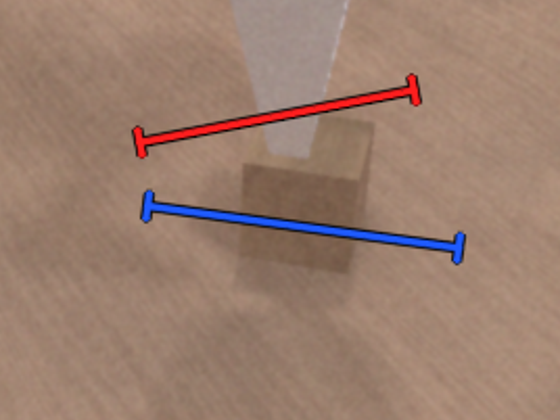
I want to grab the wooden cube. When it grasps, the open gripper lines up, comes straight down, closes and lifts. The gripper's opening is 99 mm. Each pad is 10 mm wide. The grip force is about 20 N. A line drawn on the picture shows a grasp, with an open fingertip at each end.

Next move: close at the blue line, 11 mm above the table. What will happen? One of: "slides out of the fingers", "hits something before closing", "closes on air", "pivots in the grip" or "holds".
holds
